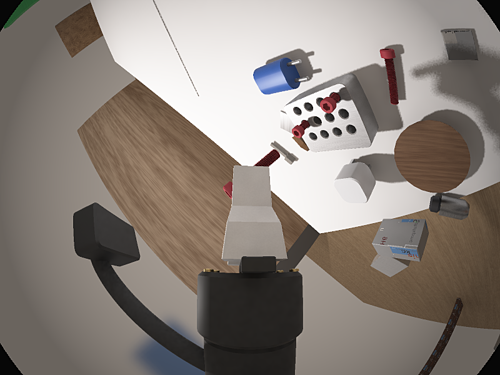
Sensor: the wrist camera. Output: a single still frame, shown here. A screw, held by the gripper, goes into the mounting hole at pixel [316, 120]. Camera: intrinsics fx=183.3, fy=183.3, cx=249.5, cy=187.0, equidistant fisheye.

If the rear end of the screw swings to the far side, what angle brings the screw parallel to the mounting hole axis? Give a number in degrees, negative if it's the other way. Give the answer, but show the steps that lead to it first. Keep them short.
If it were straight, the screw would be seen about 59° from end-on
It's seen about 63° from end-on
Its rear end leans 63 - 59 = 4° to the far side, so its leading end points to the near side
=> -4

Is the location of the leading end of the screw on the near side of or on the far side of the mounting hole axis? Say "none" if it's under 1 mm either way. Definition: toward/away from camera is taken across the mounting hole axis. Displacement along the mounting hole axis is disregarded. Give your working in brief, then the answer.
Leading end at (276, 153), mounting hole at (316, 120)
Gap along the axis ≈ 68.9 mm
Pushed straight in, it lands at (318, 109)
Its miss has a component of 9.1 px to the near side
Scale that way ≈ 0.73 px/mm
Offset = 9.1 / 0.73 = 12.5 mm
=> near side

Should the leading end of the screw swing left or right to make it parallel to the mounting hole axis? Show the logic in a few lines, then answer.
Leading end at (276, 153)
30 mm back along its center line: (247, 178)
If it were straight, that would be at (250, 180)
The difference has a component of 4.0 px left
At about 1.45 px/mm, that's 4.0 / 1.45 = 2.8 mm
Its rear end leans asin(2.8 / 30) = 5° that way, so its leading end points right
=> left
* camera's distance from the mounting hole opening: 19.2 cm
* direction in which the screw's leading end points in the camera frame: [0.73, -0.64, 0.24]
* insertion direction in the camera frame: [0.66, -0.70, 0.29]
